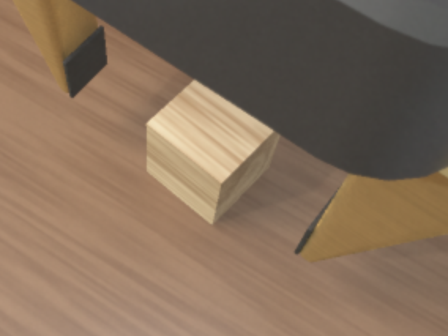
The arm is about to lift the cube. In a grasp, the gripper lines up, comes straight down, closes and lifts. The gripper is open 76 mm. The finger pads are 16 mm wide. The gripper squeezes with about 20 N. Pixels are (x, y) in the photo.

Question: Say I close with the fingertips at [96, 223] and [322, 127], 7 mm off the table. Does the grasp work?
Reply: Yes
